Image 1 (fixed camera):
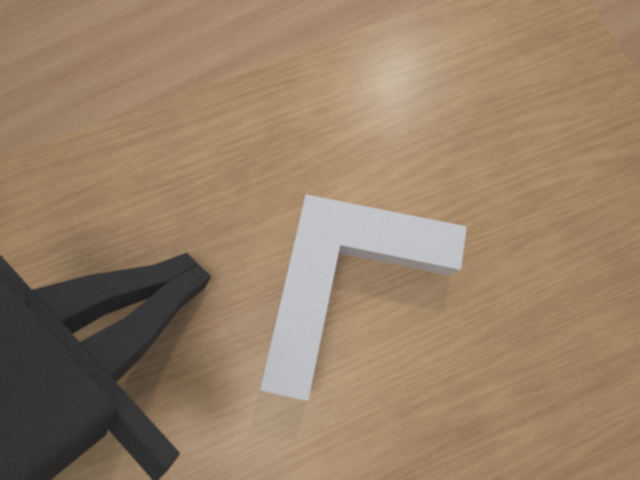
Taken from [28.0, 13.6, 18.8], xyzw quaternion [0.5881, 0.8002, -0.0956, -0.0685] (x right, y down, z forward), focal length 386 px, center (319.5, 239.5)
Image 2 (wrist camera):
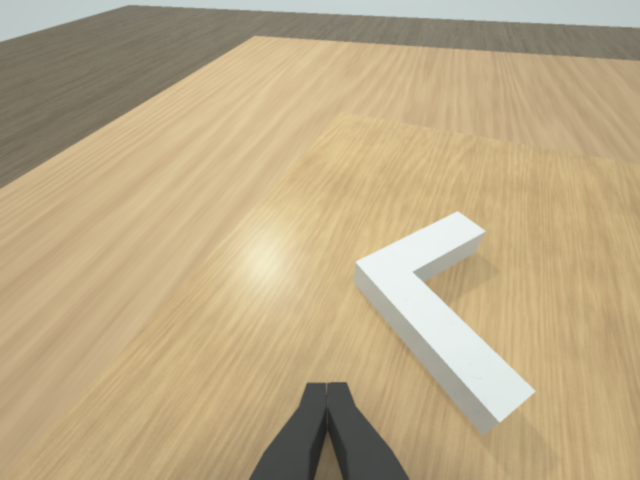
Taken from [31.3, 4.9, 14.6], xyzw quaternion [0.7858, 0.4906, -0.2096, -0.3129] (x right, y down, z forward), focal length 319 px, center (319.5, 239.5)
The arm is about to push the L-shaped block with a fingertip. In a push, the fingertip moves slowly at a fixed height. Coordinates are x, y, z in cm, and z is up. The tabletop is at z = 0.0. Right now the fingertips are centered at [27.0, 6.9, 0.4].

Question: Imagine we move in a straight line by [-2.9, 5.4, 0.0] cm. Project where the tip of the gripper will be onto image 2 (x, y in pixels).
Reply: [394, 293]

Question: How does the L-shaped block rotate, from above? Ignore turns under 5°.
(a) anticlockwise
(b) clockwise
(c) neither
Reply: b

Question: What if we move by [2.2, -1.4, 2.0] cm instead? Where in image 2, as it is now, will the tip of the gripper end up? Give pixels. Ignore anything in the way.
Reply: [319, 457]

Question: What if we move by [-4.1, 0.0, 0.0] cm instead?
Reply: [290, 316]
